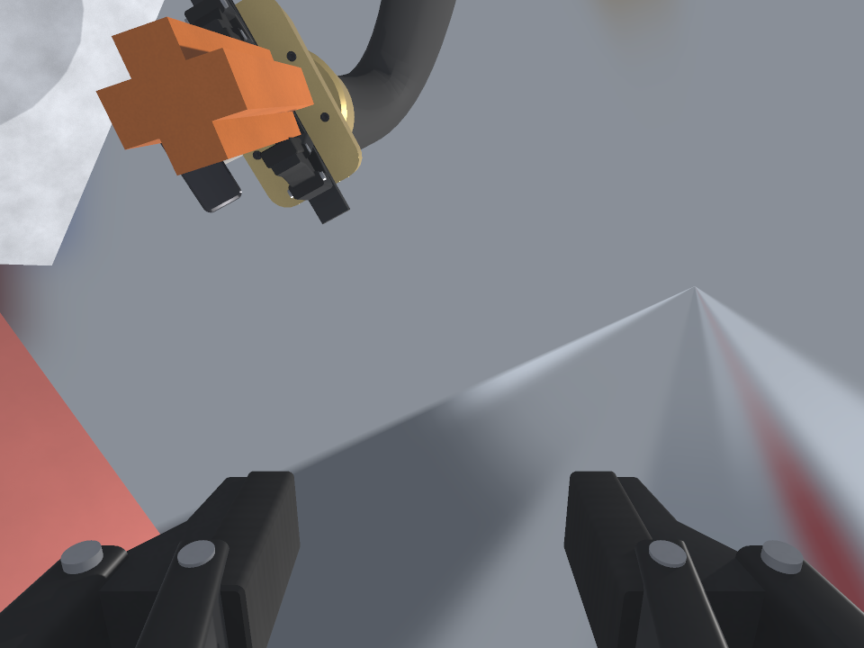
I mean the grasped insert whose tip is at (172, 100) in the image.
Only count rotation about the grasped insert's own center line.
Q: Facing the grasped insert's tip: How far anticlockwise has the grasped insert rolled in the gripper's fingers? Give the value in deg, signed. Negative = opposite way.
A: -11
